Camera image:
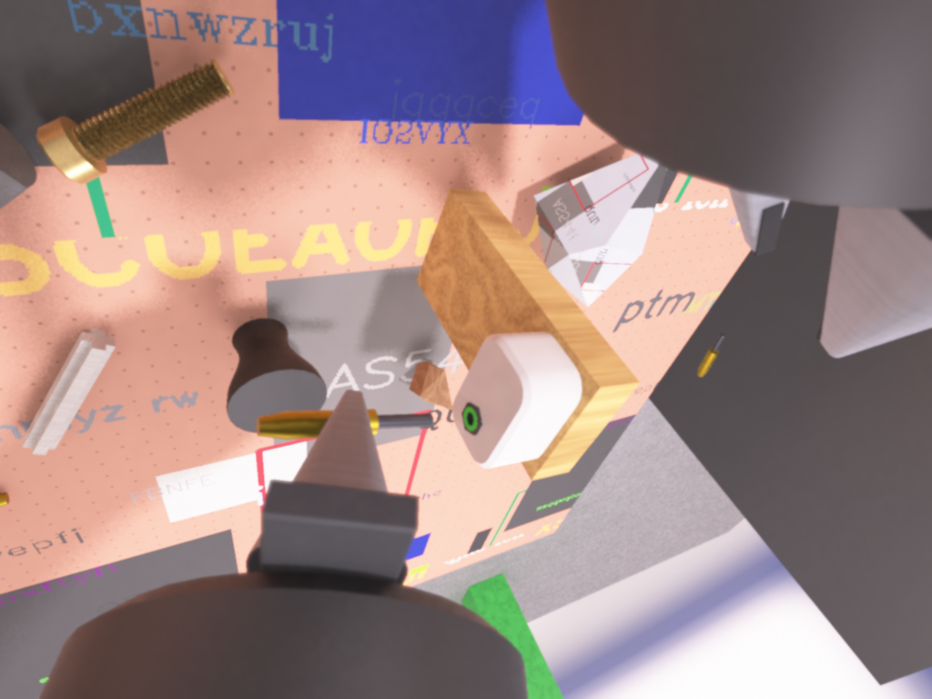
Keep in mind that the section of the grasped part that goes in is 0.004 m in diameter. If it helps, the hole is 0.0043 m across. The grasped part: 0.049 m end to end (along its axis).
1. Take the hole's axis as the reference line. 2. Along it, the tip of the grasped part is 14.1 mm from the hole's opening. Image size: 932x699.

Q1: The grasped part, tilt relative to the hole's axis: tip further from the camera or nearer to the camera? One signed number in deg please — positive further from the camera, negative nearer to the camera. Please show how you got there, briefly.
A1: Tip at (431, 419)
30 mm back along its center line: (331, 423)
If it were straight, that would be at (333, 433)
The difference has a component of 1.5 px further from the camera
At about 1.2 px/mm, that's 1.5 / 1.2 = 1.2 mm
Its tail end leans asin(1.2 / 30) = 2° that way, so its tip points nearer to the camera
Answer: -2

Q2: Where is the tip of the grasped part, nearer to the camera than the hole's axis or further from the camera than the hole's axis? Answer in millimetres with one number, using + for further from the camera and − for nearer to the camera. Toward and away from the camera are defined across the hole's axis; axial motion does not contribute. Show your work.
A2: Tip at (431, 419), hole at (470, 418)
Gap along the axis ≈ 14.1 mm
Pushed straight in, it lands at (471, 414)
Its miss has a component of 1.9 px nearer to the camera
Scale that way ≈ 1.72 px/mm
Offset = 1.9 / 1.72 = 1.1 mm
Answer: -1.1
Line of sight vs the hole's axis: 58°
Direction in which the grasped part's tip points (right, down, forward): [0.87, 0.03, 0.49]
